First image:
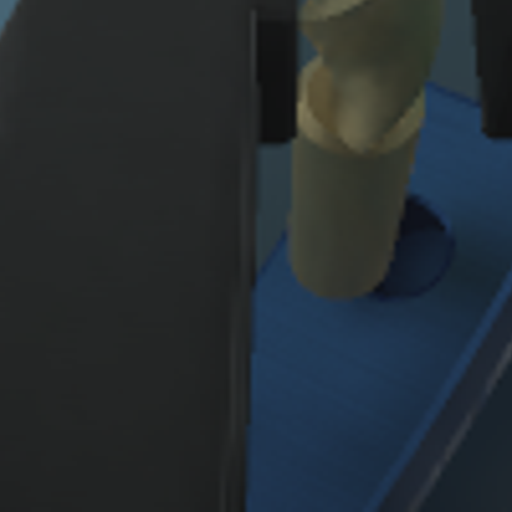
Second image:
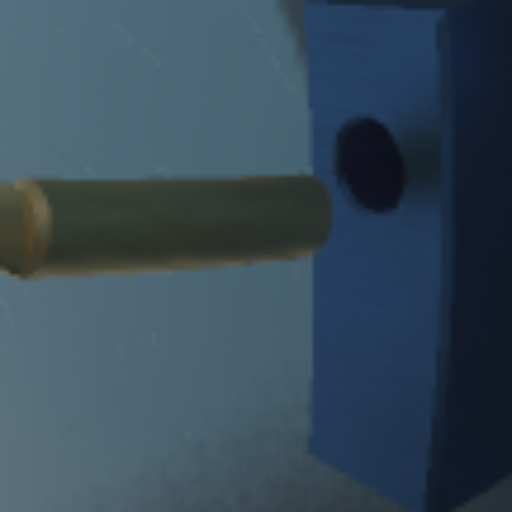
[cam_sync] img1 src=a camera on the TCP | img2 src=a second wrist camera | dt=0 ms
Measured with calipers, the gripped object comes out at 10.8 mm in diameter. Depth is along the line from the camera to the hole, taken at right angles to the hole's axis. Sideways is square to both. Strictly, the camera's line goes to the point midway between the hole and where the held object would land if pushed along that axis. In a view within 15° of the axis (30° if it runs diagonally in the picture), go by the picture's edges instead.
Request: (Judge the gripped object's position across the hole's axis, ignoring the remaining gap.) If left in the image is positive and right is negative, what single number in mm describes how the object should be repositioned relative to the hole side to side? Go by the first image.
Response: -5 mm
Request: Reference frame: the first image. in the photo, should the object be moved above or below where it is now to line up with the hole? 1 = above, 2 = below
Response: 1
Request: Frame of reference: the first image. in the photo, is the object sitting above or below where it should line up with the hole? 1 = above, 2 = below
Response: 2
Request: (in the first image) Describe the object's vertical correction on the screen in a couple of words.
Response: Move it up
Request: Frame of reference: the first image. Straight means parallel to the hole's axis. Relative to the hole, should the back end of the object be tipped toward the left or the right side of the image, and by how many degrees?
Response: Toward the left side, 14 degrees
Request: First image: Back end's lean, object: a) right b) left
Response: a
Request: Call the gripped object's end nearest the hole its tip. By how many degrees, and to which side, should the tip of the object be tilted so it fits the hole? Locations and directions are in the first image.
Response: 14° to the right
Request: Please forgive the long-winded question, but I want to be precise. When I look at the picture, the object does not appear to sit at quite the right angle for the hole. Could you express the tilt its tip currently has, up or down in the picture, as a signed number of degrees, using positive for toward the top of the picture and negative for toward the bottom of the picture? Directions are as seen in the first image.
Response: -9°
